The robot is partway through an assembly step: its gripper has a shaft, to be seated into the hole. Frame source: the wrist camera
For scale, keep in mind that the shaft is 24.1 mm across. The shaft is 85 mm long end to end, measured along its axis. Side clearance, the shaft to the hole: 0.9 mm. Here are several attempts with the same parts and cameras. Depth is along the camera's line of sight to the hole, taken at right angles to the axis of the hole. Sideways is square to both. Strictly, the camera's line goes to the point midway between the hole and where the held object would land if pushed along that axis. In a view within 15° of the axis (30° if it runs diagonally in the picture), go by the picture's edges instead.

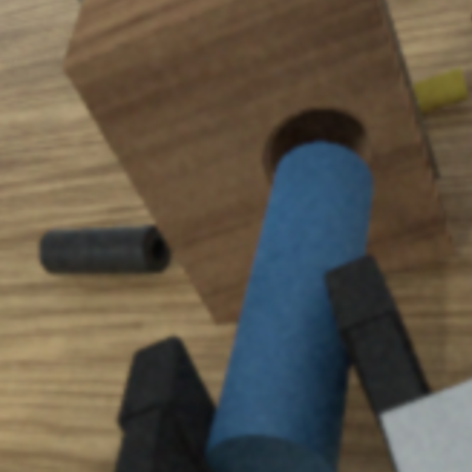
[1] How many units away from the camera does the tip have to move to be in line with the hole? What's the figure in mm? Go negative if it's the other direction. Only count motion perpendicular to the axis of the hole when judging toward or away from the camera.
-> 0
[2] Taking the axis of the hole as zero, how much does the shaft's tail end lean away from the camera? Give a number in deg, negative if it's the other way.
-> 2
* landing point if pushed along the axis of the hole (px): (320, 159)

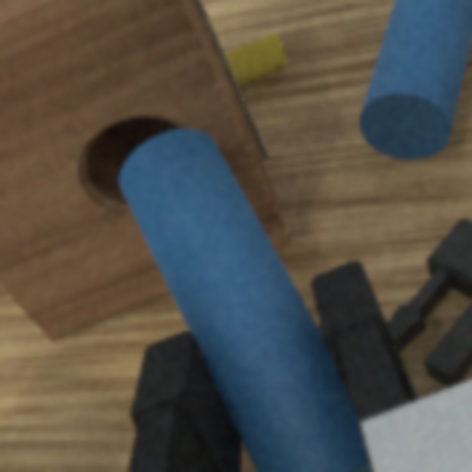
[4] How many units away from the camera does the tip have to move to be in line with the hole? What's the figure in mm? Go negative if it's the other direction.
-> 2
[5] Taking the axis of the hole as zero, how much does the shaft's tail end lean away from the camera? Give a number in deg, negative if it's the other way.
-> 12
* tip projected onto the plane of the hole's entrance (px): (166, 157)

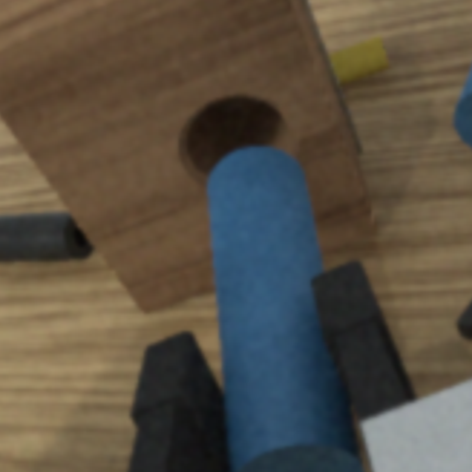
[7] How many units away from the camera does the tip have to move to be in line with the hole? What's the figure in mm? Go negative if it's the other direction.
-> -6
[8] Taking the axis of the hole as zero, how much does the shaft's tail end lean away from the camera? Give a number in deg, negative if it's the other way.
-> 0
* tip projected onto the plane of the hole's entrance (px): (253, 163)

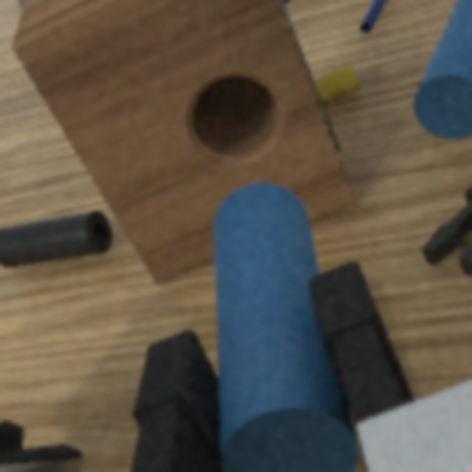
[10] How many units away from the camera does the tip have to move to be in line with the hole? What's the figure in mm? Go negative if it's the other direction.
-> -4
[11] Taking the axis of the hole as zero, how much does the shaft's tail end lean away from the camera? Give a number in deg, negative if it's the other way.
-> -4
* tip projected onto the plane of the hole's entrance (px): (240, 130)

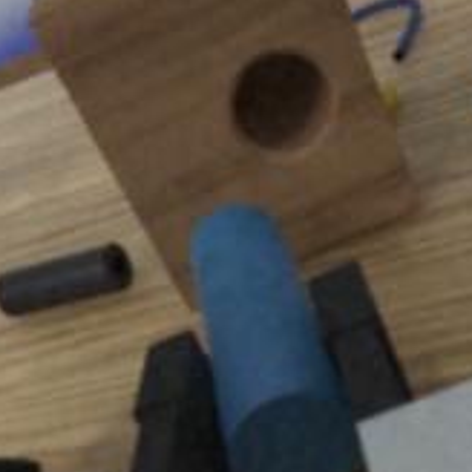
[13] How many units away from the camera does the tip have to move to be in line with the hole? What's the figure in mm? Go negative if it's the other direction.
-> -23
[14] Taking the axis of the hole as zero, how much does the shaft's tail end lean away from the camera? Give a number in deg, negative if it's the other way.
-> 0
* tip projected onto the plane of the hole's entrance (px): (228, 220)

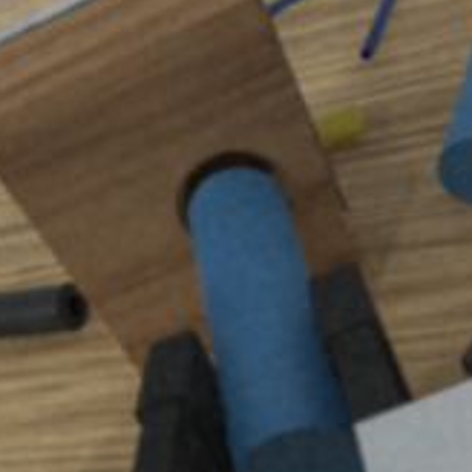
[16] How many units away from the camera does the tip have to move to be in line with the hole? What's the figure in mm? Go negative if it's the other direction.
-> 0
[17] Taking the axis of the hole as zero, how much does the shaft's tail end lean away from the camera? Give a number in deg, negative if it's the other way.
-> 0
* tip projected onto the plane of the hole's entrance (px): (234, 202)
